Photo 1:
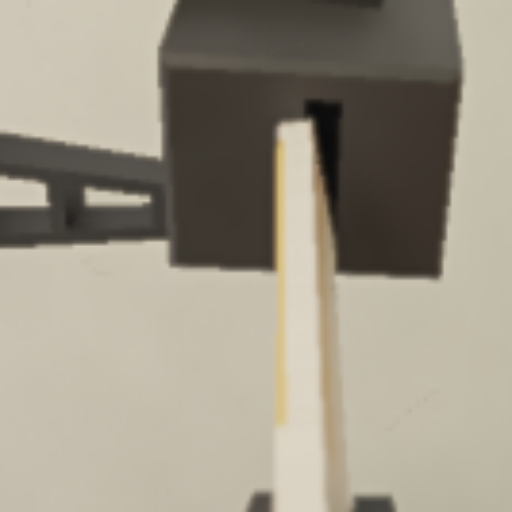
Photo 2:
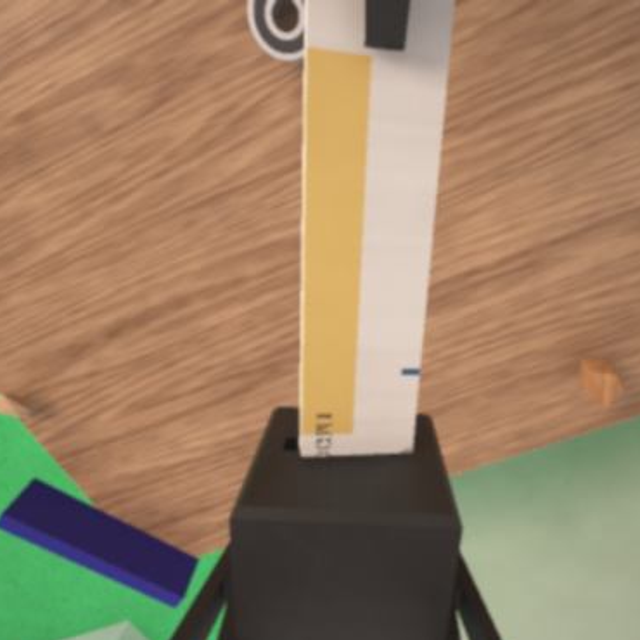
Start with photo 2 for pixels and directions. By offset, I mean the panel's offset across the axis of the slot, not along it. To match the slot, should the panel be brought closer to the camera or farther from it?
Farther

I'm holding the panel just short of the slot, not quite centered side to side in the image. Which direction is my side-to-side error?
Rightward.

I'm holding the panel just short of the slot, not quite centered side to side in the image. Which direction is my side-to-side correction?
Leftward.

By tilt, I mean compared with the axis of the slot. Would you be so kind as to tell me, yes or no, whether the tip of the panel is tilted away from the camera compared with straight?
No

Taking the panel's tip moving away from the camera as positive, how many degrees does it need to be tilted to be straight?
3.4°

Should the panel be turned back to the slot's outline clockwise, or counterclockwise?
clockwise
